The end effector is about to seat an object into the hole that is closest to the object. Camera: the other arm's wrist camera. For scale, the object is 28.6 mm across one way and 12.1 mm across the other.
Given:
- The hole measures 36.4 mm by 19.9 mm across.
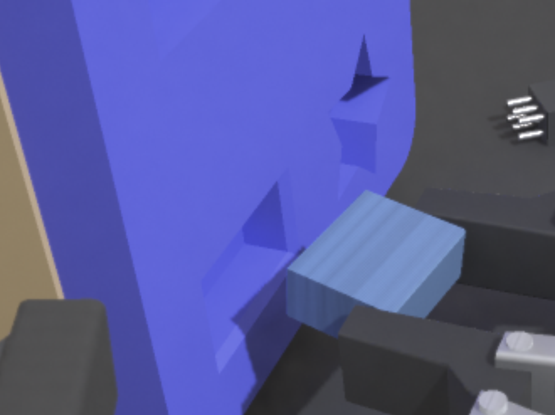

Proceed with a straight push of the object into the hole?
Not yet. Tilt the object's tail end 12° up in the image and 2° farther from the camera, pivoting on its leading end. Move the object 5.9 mm down in the image and 4.9 mm farther from the camera. Then push it straight in.
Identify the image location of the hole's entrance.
[254, 267]
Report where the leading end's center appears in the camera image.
[325, 250]
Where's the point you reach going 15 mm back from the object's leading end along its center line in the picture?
[391, 278]
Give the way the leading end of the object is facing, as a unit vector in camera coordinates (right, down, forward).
[-0.84, -0.37, 0.39]
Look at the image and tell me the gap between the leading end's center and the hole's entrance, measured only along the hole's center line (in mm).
16.5
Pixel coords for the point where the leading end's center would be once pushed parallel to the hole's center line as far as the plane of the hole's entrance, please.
[250, 236]
